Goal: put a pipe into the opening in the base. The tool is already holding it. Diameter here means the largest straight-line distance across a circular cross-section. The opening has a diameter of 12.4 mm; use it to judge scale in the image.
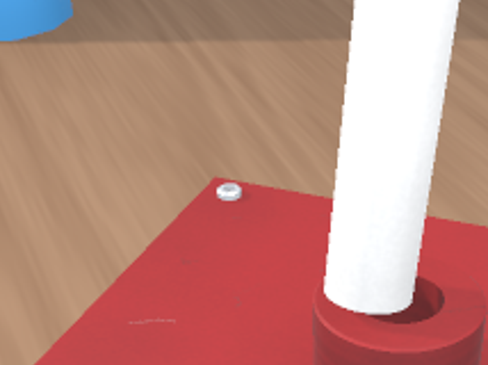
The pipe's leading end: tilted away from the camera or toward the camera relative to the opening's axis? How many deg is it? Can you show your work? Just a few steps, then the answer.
If it were straight, the pipe would be seen about 56° from end-on
It's seen about 66° from end-on
Its upper end leans 66 - 56 = 10° away from the camera, so its leading end points toward the camera
=> toward, 10 degrees

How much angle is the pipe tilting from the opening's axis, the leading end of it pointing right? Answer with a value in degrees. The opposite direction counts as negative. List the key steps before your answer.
Leading end at (368, 294)
30 mm back along its center line: (397, 68)
If it were straight, that would be at (374, 79)
The difference has a component of 22.5 px right
At about 8.39 px/mm, that's 22.5 / 8.39 = 2.7 mm
Its upper end leans asin(2.7 / 30) = 5° that way, so its leading end points left
=> -5
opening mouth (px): (399, 297)
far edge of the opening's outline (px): (400, 273)
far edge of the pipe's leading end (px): (368, 276)
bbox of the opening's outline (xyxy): [355, 273, 444, 323]
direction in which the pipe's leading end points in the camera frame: [-0.11, 0.84, 0.53]
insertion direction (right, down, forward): [-0.01, 0.76, 0.65]
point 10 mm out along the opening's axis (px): (403, 234)
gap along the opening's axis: 1.3 mm
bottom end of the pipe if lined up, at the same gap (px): (400, 290)
